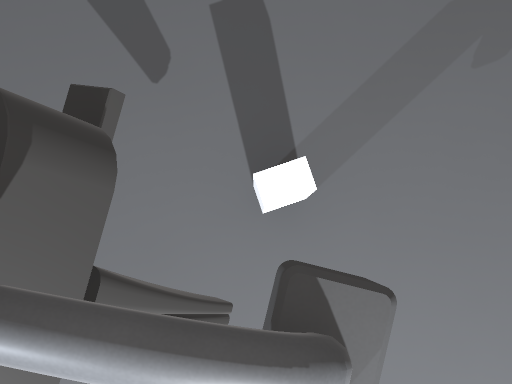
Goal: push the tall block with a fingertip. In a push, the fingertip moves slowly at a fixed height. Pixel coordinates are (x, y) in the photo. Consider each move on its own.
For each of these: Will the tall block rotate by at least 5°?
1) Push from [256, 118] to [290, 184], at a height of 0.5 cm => Yes
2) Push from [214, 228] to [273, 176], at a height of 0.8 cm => Yes
